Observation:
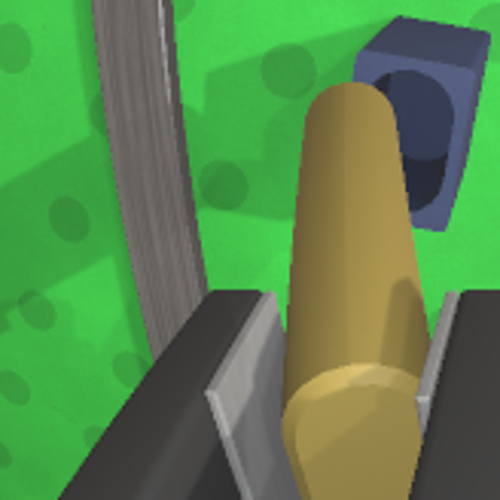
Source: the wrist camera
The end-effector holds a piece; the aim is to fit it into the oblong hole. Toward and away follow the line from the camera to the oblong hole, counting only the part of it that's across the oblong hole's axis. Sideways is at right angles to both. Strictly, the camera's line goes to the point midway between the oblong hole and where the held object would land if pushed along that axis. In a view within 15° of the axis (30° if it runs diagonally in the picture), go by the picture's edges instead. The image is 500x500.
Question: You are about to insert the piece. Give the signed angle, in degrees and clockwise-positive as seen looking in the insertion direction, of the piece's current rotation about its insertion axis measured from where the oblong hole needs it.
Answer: -13°

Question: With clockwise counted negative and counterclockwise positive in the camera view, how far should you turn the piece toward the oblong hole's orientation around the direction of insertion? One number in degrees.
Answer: -13°

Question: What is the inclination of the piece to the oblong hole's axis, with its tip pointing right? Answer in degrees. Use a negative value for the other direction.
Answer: -14

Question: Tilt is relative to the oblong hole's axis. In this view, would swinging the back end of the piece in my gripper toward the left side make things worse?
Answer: No

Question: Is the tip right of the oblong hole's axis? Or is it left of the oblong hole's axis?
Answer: Left

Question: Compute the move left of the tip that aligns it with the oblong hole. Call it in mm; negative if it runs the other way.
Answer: -6

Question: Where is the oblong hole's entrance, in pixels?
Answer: [402, 144]

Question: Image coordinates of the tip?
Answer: [353, 150]

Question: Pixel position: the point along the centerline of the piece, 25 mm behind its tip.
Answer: [356, 221]

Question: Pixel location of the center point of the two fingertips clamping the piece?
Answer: [375, 389]

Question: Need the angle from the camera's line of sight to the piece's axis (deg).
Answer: 23

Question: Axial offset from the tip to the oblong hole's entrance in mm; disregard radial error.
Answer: 6 mm

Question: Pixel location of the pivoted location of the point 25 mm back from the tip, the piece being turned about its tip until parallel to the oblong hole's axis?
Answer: [313, 212]

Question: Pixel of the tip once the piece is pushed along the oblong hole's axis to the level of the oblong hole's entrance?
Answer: [362, 138]
